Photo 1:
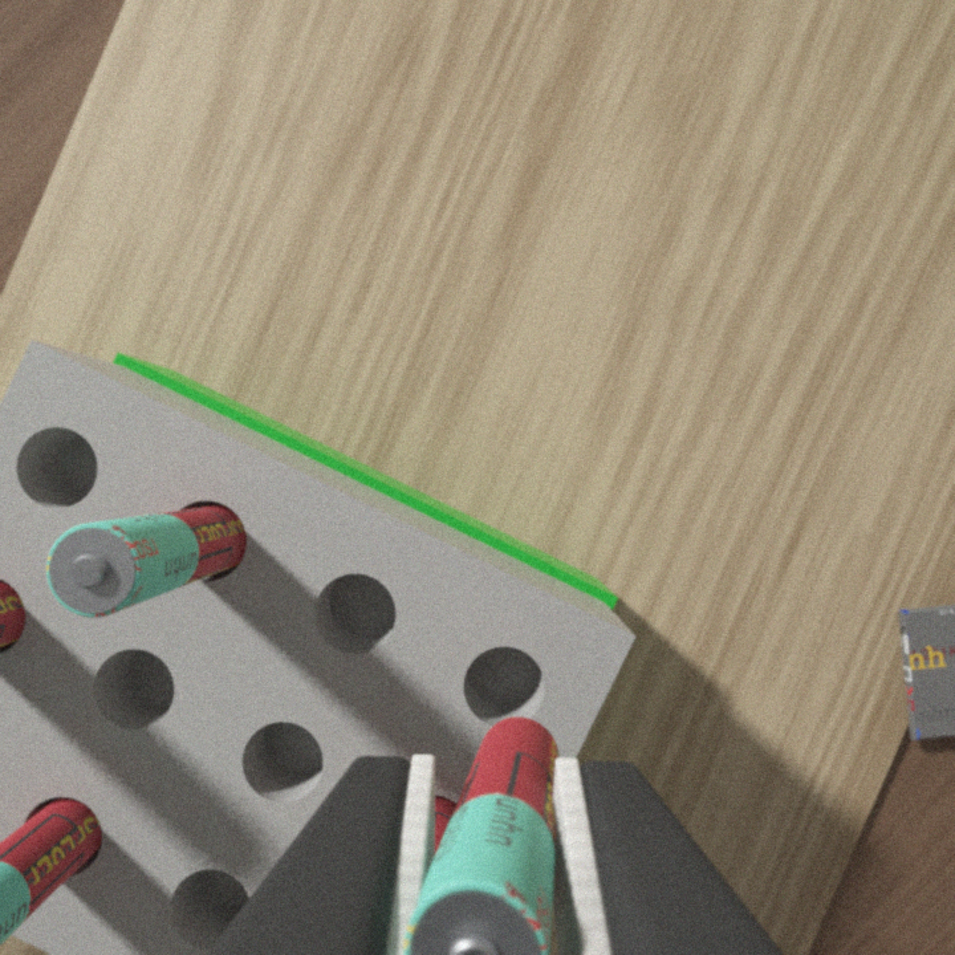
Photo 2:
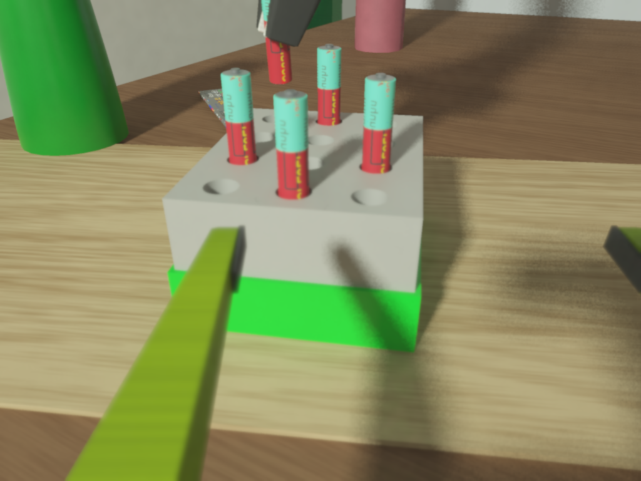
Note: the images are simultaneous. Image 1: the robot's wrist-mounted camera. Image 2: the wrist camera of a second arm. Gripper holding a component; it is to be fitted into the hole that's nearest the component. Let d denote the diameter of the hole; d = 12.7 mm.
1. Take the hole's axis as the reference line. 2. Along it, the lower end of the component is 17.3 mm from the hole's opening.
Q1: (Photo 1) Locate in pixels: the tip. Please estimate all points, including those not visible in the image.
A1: (519, 756)
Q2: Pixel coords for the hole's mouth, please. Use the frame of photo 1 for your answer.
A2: (504, 687)
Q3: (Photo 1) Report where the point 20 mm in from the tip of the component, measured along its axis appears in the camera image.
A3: (505, 819)
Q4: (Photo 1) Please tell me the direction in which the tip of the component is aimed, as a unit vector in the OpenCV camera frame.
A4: [0.13, 0.06, 0.99]
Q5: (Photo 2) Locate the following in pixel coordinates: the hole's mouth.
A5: (275, 118)
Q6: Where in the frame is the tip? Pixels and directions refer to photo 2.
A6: (281, 80)
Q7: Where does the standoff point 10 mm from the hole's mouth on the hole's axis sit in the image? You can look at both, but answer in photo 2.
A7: (274, 97)
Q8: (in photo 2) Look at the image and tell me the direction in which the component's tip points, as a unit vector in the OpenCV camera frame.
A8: [0.04, 0.78, 0.63]
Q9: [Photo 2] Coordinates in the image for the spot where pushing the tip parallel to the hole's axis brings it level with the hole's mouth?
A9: (282, 117)
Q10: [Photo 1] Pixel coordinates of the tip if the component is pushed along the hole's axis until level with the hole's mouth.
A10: (513, 712)
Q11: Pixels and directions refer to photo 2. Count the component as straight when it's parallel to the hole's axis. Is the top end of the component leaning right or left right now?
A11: Left
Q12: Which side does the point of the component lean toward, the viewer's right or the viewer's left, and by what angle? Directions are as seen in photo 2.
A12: The viewer's right, 2°
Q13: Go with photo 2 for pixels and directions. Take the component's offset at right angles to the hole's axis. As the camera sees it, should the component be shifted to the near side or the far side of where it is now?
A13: the near side
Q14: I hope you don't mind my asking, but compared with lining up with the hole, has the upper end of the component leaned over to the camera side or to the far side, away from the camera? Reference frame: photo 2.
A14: Camera side
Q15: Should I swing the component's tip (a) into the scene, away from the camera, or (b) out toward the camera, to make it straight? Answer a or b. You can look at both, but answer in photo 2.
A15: b
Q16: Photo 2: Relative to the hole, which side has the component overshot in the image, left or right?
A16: Right
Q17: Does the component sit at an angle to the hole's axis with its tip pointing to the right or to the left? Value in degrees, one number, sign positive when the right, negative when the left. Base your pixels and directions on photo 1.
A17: 7
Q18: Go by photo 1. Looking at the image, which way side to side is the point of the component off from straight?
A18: Right
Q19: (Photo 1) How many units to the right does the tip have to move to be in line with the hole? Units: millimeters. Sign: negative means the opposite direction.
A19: -0.9
